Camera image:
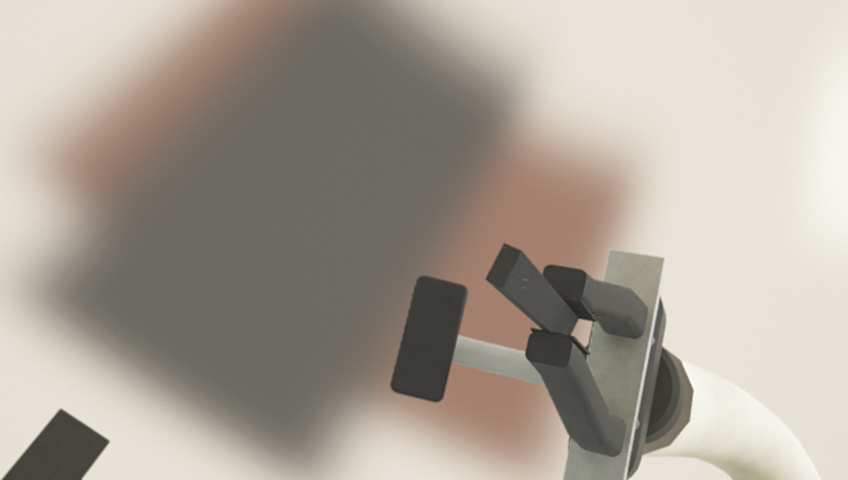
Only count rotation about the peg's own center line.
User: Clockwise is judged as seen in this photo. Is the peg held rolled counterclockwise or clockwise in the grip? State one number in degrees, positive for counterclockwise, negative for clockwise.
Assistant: -15
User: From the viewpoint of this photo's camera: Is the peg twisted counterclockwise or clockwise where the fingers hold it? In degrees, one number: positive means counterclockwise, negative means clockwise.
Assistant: -15
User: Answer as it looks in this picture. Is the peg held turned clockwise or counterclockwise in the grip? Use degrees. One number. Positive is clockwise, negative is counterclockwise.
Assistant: 15
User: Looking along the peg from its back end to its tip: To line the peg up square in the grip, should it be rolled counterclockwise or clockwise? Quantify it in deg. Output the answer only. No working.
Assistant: Clockwise, 15°
